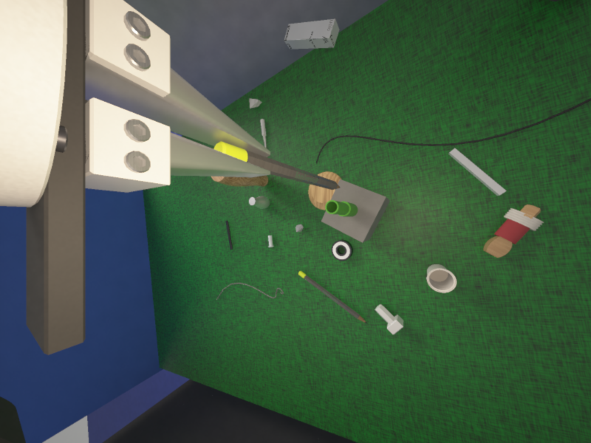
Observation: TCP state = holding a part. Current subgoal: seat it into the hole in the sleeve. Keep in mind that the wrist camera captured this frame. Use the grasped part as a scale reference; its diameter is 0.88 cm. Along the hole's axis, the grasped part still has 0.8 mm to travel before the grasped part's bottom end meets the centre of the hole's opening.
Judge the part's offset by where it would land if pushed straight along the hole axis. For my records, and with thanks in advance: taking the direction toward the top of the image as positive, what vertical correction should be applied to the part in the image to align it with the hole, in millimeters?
-22.4 mm

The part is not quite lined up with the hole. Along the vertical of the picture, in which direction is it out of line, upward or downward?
Upward

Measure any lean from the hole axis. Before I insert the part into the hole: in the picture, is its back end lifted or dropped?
Dropped

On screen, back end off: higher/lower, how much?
Lower, 2°

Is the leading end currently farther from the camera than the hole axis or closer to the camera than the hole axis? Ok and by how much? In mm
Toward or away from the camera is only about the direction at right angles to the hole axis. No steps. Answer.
2.2 mm closer

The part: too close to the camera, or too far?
Too close

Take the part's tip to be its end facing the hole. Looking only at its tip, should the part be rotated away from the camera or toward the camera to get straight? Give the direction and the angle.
Away from the camera, 4°

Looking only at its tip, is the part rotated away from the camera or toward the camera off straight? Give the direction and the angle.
Toward the camera, 4°

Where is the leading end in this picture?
x=339, y=187

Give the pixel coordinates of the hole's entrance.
x=331, y=207

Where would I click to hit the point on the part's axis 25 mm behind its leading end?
x=330, y=184

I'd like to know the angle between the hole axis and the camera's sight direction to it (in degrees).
20

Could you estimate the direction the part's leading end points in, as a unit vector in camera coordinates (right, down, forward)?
[0.56, -0.03, 0.83]

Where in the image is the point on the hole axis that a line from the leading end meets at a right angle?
x=331, y=207

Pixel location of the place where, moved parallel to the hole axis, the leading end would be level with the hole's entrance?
x=340, y=187
